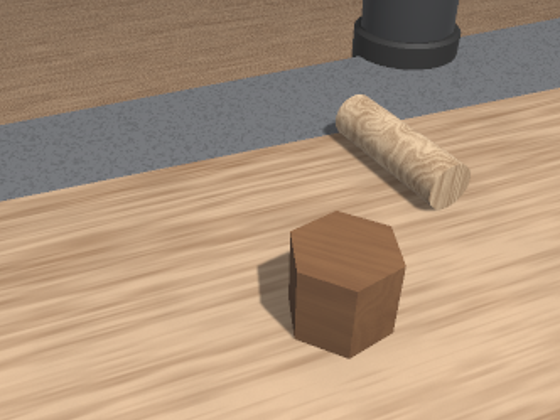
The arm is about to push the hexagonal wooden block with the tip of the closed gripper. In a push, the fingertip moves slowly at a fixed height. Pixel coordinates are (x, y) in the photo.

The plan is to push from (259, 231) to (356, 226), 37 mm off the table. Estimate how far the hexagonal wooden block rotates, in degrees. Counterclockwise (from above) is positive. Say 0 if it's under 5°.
-42

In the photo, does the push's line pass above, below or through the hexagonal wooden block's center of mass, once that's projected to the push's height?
Above it

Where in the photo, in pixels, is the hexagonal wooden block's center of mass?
(342, 282)

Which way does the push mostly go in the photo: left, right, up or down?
right
